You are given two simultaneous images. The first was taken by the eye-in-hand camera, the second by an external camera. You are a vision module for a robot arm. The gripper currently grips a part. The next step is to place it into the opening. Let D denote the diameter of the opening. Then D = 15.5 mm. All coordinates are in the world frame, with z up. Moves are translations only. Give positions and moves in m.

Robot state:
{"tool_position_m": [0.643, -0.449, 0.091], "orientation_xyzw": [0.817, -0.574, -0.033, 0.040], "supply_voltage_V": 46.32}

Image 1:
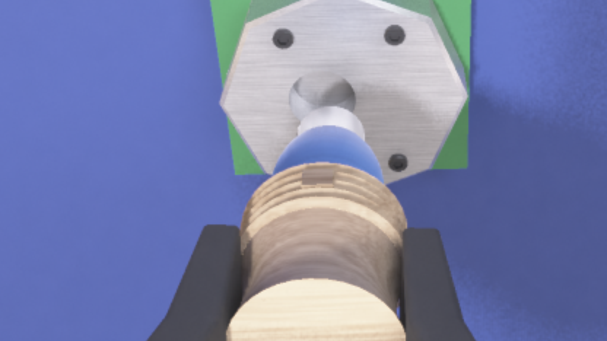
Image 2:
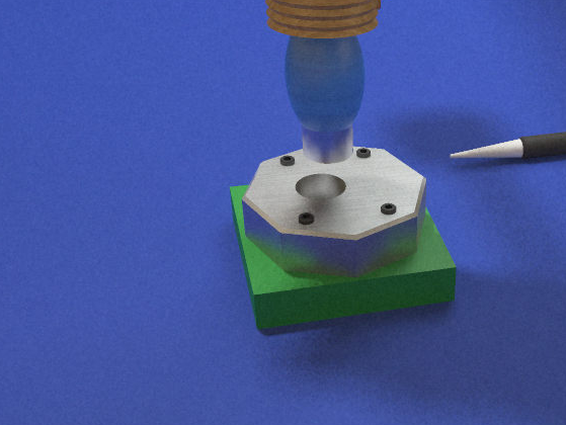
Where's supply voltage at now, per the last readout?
46.32 V
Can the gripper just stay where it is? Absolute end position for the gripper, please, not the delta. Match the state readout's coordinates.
[0.643, -0.449, 0.091]
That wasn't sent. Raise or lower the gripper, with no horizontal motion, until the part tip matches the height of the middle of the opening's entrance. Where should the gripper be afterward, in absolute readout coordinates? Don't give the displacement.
[0.643, -0.449, 0.079]
